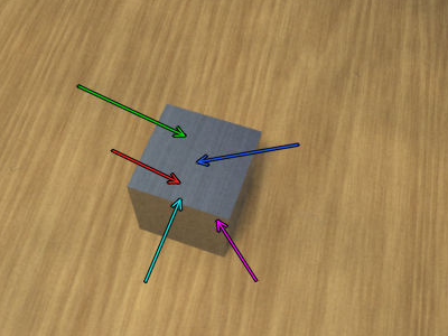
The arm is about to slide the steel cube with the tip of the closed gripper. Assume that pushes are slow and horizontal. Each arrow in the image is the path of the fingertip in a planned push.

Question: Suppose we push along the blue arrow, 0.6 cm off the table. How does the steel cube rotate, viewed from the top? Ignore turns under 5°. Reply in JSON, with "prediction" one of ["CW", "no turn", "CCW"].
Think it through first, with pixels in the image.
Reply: The push goes from (297, 144) to (198, 161).
In the image, it goes mostly left.
The center of mass is at (196, 183). Projected to the push's height, it's at (197, 198).
The push's line passes above the center of mass.
Pushing left, above the center of mass, turns it counterclockwise.
Answer: {"prediction": "CCW"}
